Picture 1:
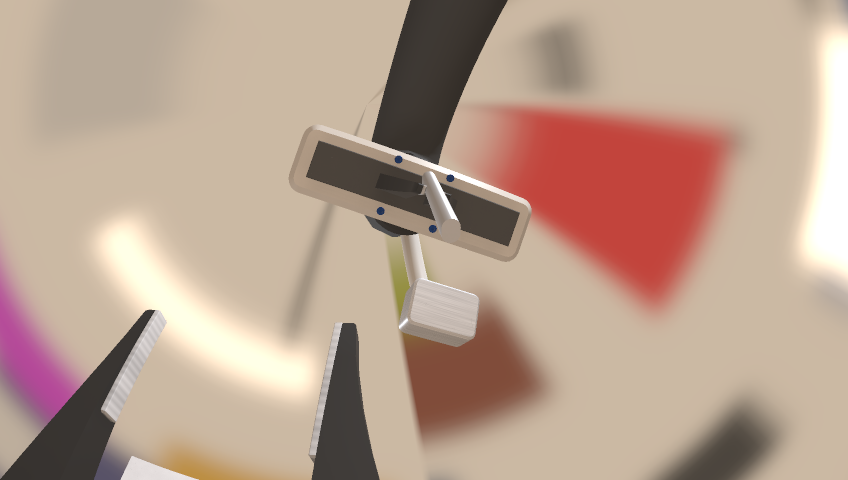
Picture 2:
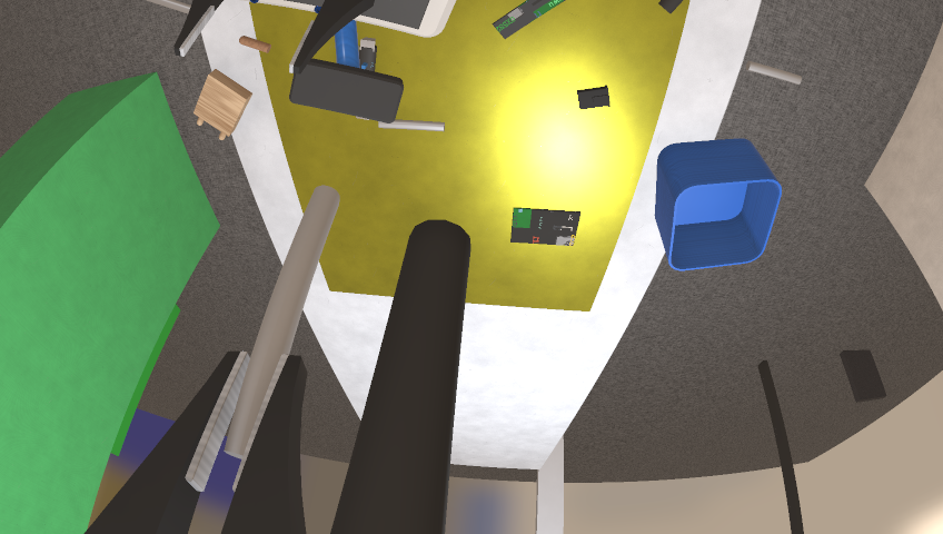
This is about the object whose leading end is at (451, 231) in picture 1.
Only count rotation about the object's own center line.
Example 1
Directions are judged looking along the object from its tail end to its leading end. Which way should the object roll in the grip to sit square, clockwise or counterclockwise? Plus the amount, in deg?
Counterclockwise, 20 degrees
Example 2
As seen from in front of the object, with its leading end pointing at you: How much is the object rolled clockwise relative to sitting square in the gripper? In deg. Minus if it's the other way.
-20
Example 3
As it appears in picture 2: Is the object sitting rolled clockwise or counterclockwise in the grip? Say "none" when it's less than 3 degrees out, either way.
Clockwise
